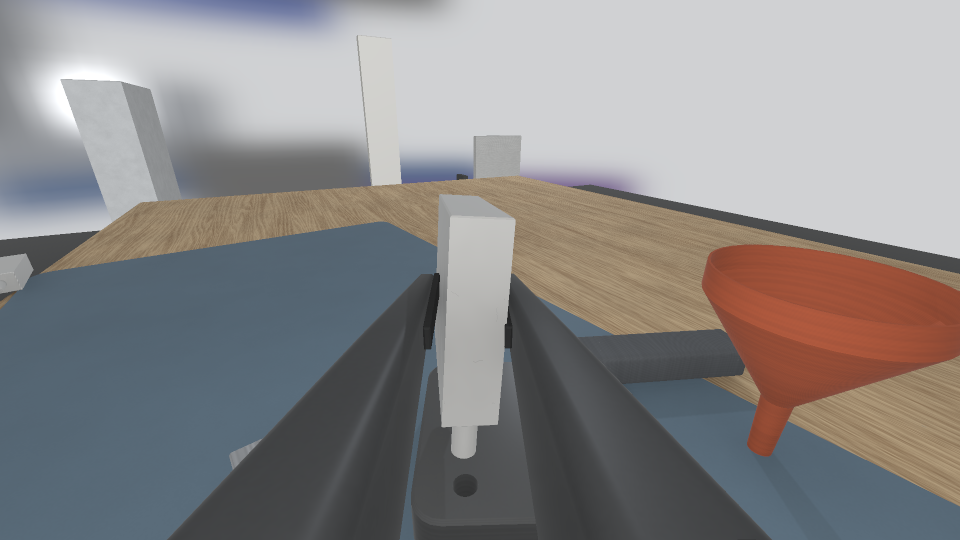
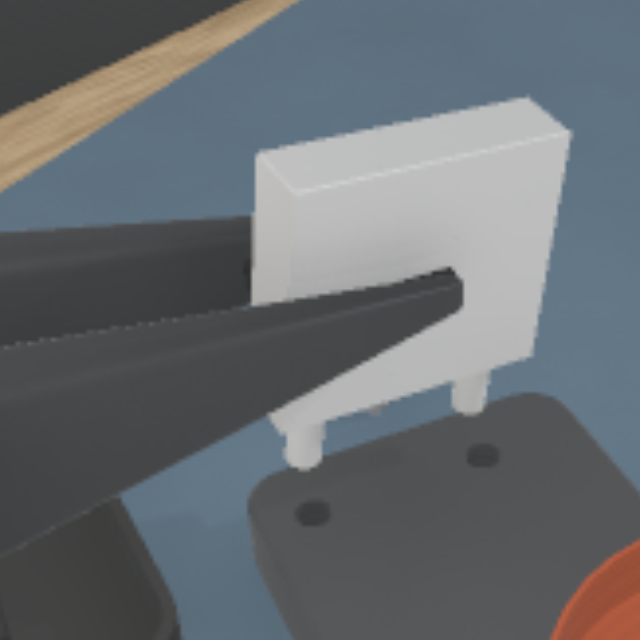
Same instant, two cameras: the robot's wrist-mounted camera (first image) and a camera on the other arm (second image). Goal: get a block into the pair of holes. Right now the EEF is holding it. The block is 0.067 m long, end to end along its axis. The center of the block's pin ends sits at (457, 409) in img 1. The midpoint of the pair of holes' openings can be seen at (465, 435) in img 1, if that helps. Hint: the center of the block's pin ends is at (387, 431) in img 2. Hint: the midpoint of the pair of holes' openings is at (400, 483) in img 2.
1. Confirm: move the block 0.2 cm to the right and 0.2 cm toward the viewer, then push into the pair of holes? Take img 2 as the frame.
Not yet. Tilt the block's upper end 7° to the left, pivoting on its bottom. Turn it 6° clockwise, as seen from its upper end. Then make that move, and slide it straight in.
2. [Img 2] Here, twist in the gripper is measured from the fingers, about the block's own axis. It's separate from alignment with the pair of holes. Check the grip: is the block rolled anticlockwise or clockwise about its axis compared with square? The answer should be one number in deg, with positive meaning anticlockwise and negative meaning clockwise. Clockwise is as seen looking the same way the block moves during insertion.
6
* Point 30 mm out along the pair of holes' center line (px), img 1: (464, 362)
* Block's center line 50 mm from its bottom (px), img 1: (465, 262)
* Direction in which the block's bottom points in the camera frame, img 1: [-0.06, 0.96, 0.27]
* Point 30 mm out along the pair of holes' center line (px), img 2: (394, 368)
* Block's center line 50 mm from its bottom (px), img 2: (410, 223)
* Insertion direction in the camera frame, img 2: [0.01, 0.82, 0.57]
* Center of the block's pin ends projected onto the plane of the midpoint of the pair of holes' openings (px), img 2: (390, 477)
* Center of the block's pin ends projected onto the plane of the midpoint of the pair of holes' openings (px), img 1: (458, 438)
